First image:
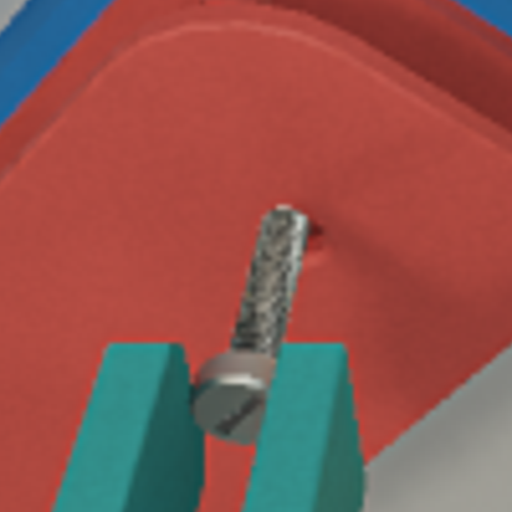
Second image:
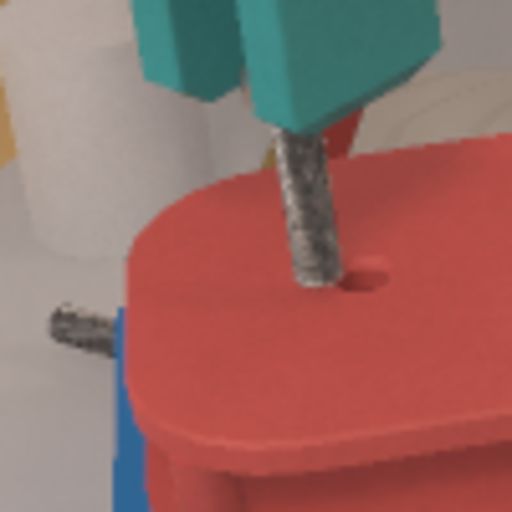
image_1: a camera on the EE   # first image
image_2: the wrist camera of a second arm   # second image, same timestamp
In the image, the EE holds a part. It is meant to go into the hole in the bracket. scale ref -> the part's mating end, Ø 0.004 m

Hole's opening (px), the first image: (300, 244)
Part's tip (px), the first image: (286, 222)
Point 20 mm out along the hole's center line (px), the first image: (254, 442)
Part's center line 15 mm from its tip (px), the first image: (250, 369)
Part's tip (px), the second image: (318, 276)
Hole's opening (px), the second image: (362, 273)
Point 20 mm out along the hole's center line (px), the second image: (333, 55)
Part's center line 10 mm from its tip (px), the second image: (303, 167)
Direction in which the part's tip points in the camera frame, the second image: [0.07, 0.89, 0.45]
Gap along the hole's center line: 2.3 mm
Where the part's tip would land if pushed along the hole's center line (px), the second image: (322, 301)
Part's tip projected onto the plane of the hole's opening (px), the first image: (291, 202)
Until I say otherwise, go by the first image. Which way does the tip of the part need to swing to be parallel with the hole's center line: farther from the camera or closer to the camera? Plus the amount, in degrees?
0.0°
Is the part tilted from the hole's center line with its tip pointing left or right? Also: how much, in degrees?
0.0°
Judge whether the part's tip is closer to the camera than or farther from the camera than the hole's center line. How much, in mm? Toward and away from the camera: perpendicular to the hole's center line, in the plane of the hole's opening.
Closer, 4.7 mm
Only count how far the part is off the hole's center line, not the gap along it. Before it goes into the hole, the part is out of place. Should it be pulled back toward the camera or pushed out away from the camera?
Pushed out
